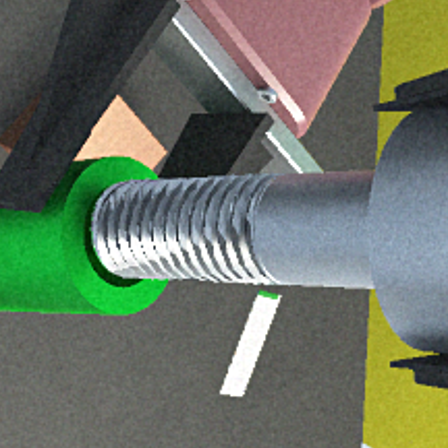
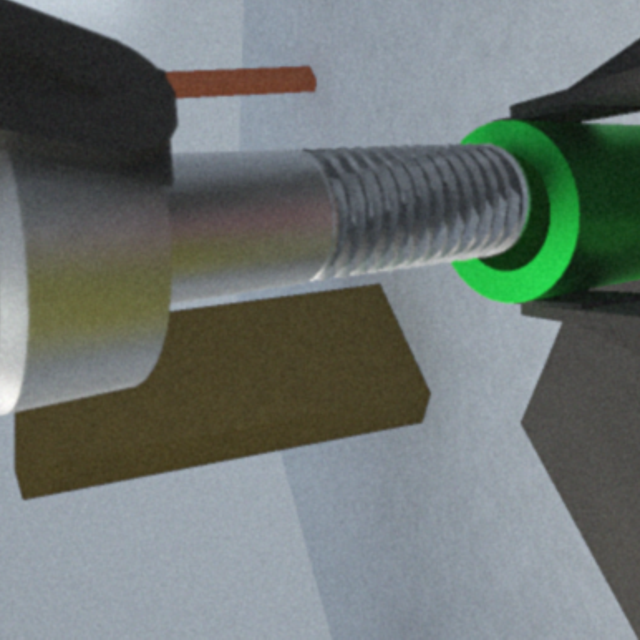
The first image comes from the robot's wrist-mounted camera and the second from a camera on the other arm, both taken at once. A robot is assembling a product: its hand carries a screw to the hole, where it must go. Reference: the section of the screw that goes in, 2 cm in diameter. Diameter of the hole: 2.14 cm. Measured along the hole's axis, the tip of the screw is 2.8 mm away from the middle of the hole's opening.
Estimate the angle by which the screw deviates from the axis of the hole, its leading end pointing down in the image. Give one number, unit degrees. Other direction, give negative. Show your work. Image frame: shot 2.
Leading end at (489, 199)
50 mm back along its center line: (241, 221)
If it were straight, that would be at (246, 213)
The difference has a component of 7.3 px down in the image
At about 7.29 px/mm, that's 7.3 / 7.29 = 1.0 mm
Its tail end leans asin(1.0 / 50) = 1° that way, so its leading end points up in the image
Answer: -1
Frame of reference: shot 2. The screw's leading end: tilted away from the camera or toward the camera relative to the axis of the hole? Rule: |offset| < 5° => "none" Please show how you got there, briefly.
Leading end at (489, 199)
50 mm back along its center line: (241, 221)
If it were straight, that would be at (246, 213)
The difference has a component of 5.5 px away from the camera
At about 3.8 px/mm, that's 5.5 / 3.8 = 1.4 mm
Its tail end leans asin(1.4 / 50) = 2° that way, so its leading end points toward the camera
Answer: none
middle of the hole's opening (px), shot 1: (123, 235)
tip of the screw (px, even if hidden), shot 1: (124, 228)
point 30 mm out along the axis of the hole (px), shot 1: (235, 230)
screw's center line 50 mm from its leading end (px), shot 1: (331, 229)
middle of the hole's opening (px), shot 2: (501, 212)
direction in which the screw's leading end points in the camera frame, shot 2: [0.78, -0.09, 0.62]
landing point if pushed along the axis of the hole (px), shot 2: (500, 198)
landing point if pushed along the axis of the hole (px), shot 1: (115, 229)
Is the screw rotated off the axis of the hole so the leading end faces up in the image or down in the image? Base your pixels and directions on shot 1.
up
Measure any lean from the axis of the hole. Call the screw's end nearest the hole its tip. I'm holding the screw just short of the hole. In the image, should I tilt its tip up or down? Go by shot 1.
Down
